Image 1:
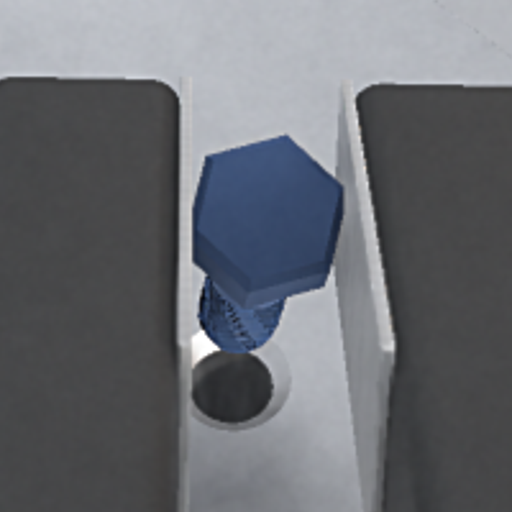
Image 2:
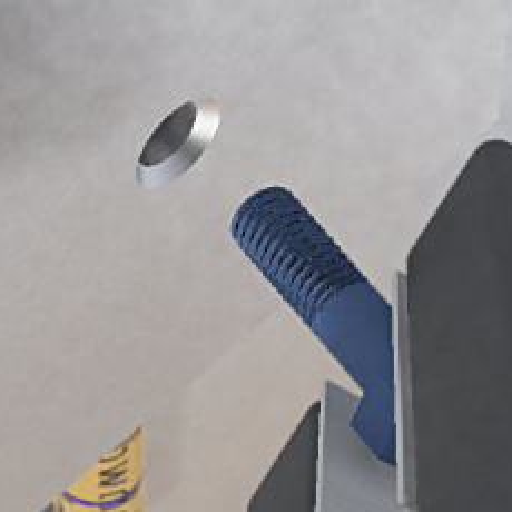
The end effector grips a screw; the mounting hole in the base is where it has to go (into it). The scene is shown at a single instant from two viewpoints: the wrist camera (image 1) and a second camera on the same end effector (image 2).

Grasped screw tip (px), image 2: (260, 214)
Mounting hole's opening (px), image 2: (178, 143)
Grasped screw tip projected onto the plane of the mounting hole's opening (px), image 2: (178, 143)
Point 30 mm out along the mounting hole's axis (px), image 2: (449, 378)

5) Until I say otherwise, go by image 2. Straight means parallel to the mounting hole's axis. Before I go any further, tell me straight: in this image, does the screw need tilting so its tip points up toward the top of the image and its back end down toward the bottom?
No

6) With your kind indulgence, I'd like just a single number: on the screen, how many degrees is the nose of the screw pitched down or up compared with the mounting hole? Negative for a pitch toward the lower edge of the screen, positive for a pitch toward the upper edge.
+6.5°
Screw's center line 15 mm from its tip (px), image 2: (366, 336)
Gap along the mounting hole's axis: 9.5 mm

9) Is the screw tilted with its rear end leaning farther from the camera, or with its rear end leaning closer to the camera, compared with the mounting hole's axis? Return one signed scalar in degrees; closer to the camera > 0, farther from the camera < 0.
12.9
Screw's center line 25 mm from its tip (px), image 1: (268, 211)
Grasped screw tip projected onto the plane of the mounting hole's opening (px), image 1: (231, 376)
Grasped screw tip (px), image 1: (237, 315)
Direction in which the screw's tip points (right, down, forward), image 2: [-0.56, -0.66, 0.51]
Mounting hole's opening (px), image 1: (231, 377)
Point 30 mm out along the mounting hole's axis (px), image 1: (253, 160)

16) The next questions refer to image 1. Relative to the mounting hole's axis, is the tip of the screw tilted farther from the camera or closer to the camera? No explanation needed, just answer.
Farther
